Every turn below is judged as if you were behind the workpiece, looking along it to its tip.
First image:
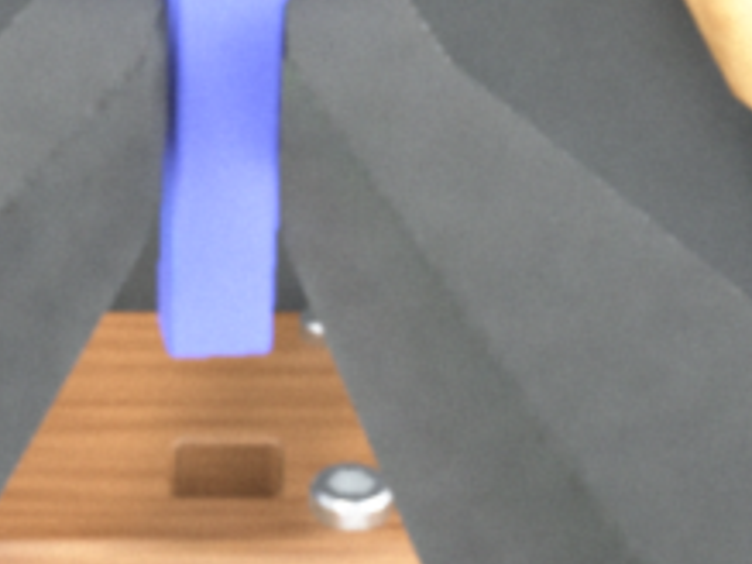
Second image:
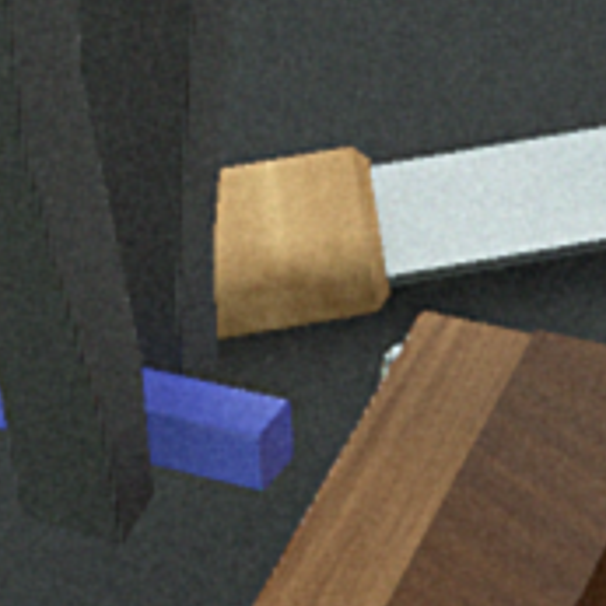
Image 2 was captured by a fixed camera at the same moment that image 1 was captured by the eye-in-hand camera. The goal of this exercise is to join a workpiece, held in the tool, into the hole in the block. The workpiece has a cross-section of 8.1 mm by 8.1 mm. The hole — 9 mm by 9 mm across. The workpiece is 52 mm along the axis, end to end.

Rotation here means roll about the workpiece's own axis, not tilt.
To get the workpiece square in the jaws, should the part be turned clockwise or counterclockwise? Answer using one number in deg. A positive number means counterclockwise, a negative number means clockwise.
-11
